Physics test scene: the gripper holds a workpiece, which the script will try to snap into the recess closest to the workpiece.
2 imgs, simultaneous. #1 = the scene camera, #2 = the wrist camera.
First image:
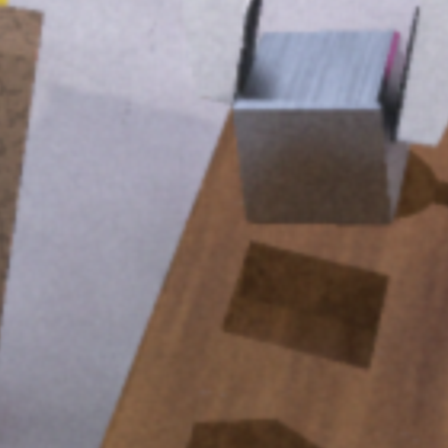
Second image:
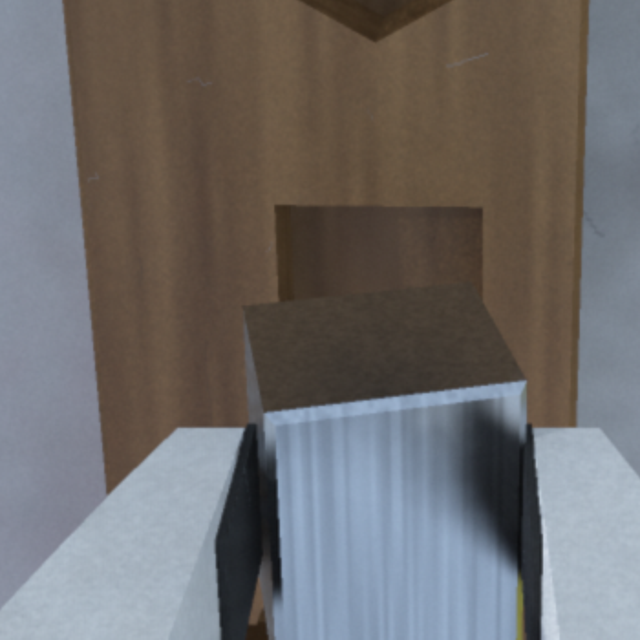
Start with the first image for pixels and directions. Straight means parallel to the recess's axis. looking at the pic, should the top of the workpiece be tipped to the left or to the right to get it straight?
right
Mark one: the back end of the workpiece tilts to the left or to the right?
left
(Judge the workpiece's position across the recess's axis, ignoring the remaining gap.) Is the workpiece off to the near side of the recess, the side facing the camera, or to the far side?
near
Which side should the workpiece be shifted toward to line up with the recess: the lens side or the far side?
the far side
